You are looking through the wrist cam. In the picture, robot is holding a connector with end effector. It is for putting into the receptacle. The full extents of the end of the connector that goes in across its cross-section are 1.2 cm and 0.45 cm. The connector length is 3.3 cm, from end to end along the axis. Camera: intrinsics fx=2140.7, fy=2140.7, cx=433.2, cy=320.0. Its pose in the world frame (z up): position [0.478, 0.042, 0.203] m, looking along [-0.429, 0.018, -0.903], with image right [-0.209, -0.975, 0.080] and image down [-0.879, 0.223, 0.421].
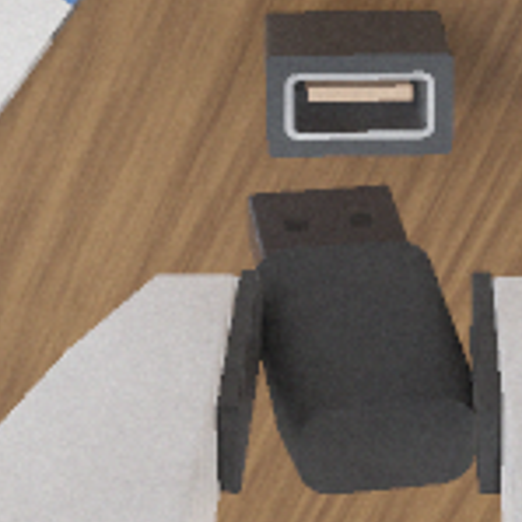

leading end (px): (318, 210)
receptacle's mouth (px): (360, 106)
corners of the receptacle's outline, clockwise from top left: (291, 80), (428, 78), (427, 131), (292, 133)
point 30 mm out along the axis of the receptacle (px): (378, 229)
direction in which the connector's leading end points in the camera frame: [-0.19, -0.55, 0.82]
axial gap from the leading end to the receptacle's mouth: 22 mm
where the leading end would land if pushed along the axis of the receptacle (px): (310, 123)

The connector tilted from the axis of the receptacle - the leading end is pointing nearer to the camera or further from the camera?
nearer

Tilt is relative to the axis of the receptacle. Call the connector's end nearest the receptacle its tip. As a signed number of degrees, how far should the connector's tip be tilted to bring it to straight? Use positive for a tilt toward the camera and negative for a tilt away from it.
-9°

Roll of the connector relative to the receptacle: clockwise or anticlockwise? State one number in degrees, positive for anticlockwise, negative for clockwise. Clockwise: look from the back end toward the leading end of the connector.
0

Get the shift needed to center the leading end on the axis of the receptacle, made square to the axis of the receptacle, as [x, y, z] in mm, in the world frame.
[0.6, -4.8, 0.0]

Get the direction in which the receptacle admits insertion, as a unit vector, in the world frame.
[0.00, 0.00, -1.00]

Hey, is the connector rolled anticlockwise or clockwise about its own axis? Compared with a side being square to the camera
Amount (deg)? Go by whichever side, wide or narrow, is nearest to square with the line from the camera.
clockwise, 14 degrees

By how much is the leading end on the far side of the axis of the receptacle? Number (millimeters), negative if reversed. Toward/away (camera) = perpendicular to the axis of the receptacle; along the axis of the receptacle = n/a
1

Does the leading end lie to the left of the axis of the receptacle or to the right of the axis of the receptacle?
left

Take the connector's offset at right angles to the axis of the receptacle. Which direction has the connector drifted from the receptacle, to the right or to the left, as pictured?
It has drifted to the left.

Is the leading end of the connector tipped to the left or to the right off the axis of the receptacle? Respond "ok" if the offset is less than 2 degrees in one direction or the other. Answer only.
left
